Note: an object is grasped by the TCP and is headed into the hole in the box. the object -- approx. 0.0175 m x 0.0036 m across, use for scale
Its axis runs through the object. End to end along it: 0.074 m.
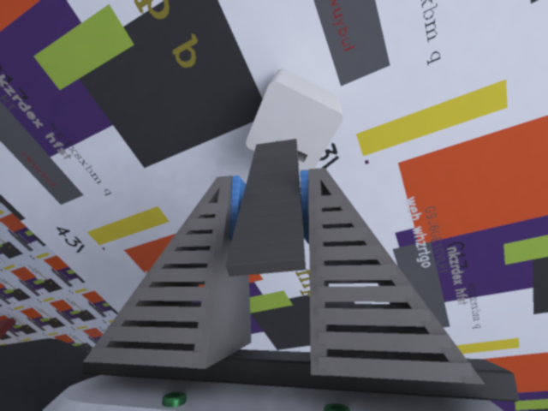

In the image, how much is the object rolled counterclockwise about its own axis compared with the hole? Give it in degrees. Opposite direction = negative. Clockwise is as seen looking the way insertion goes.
+33

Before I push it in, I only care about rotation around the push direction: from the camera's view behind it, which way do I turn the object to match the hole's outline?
Clockwise

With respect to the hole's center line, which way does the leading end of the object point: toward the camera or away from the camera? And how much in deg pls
Away, 2 deg

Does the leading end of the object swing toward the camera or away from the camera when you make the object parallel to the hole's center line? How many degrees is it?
Toward, 2 deg

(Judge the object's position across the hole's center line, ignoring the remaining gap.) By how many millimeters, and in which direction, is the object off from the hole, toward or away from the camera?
15 mm toward the camera
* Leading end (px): (276, 145)
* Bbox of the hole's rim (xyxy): [272, 140, 307, 162]
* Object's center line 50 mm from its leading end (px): (271, 208)
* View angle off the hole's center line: 24 deg
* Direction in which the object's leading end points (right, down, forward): [0.04, -0.54, 0.84]
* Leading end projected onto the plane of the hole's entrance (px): (283, 121)
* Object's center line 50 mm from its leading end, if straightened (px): (257, 210)
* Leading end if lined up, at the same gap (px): (285, 179)
